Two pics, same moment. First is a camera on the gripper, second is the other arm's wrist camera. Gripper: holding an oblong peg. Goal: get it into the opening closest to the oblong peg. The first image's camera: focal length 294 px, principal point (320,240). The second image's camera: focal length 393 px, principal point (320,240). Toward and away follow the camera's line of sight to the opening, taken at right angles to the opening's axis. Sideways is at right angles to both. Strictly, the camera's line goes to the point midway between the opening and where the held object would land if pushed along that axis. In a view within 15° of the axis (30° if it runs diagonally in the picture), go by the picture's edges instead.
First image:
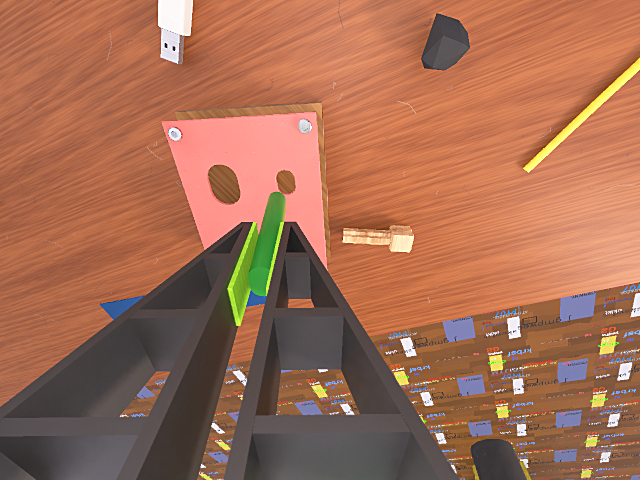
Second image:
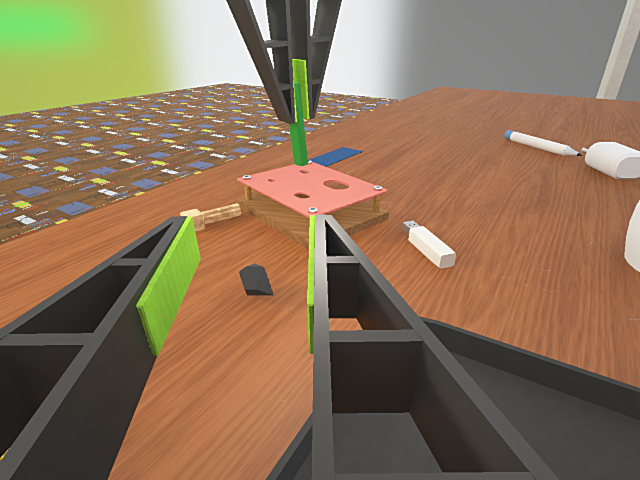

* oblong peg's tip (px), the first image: (277,203)
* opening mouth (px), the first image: (285,182)
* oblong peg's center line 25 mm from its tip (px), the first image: (271,234)
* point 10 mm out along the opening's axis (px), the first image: (282,190)
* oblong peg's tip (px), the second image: (301,163)
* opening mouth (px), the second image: (302,194)
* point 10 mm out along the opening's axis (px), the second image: (301,181)
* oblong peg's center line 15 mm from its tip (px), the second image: (298,141)
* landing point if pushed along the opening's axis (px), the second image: (301,194)
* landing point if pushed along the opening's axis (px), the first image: (285,184)
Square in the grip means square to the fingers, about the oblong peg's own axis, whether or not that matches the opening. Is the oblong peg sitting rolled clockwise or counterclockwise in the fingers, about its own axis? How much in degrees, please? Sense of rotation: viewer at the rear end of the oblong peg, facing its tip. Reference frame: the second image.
0°
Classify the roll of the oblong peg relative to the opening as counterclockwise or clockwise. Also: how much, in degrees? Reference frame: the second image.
3° clockwise
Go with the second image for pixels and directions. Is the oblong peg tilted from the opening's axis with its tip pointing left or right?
right
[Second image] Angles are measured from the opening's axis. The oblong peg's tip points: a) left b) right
b
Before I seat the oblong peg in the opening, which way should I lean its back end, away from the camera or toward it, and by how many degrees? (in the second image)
Away from the camera, by 2 degrees.
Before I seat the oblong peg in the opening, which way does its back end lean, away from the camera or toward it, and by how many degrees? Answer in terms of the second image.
Toward the camera, by 2 degrees.
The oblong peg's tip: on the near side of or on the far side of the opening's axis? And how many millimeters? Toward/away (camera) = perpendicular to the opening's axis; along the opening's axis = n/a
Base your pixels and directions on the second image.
0.5 mm to the far side
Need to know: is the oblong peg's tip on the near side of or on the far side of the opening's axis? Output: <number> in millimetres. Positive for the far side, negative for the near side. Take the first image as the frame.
0.5
